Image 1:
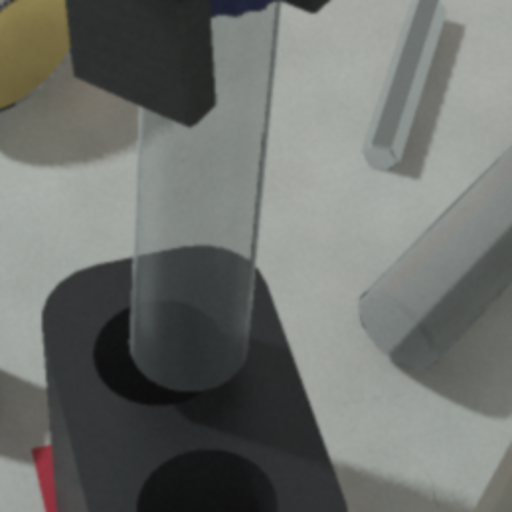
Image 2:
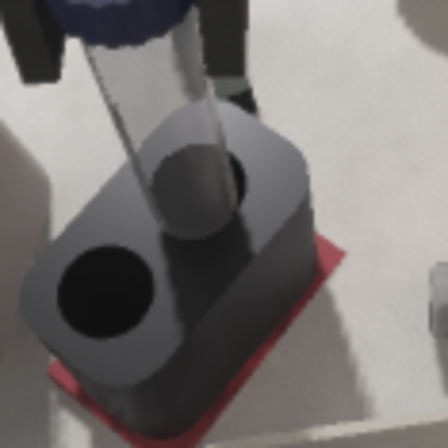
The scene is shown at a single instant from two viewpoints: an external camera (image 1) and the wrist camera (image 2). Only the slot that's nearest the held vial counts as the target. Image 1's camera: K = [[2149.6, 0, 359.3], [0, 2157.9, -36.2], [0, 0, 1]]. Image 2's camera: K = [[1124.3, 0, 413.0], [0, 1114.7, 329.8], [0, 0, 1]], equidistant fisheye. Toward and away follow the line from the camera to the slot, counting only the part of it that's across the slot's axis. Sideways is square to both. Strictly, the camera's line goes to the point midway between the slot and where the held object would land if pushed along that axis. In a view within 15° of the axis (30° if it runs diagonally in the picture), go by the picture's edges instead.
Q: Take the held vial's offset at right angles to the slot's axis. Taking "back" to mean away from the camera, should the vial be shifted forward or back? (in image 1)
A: back

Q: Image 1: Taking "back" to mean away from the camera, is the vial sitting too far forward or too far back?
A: too far forward

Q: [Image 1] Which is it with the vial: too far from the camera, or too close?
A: Too close to the camera, 4 mm.

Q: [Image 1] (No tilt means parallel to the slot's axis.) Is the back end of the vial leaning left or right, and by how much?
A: Right, 3°

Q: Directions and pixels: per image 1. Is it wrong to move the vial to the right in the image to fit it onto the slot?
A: Yes

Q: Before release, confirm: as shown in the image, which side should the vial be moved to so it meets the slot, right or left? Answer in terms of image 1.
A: Left
